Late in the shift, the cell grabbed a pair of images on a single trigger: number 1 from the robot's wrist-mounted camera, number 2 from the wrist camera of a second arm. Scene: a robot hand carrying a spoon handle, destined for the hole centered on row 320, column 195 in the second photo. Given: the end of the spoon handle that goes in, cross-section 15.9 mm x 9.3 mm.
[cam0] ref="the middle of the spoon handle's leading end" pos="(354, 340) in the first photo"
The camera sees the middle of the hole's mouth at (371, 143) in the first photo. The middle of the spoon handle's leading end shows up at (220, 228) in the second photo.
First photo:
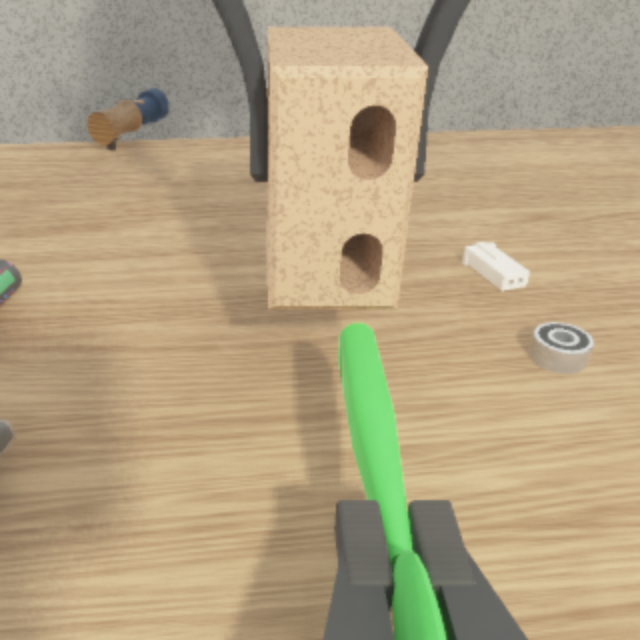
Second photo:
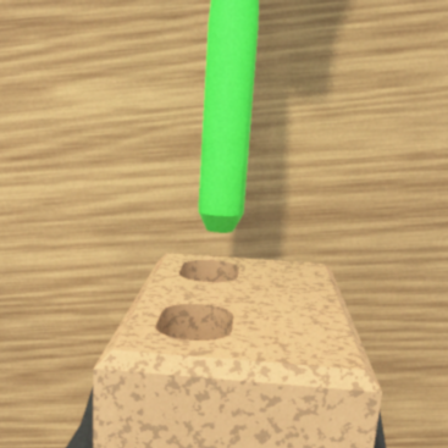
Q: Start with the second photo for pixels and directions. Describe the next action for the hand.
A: Move the spoon handle 0.31 cm left and 5.13 cm toward the camera. Then guide it straight in.
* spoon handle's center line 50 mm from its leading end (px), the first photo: (380, 464)
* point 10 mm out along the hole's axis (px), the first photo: (377, 157)
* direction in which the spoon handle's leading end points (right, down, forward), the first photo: [0.00, -0.57, 0.82]
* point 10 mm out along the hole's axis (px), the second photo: (199, 252)
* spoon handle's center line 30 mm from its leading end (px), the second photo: (230, 74)
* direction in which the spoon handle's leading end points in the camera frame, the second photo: [-0.04, 0.93, 0.35]
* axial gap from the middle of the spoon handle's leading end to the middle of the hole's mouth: 0.41 cm
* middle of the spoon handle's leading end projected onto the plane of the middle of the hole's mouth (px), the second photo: (218, 247)
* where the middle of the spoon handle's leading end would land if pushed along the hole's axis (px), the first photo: (352, 332)

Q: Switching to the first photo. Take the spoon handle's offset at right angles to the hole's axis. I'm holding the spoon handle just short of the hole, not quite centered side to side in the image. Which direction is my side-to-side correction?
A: Rightward.
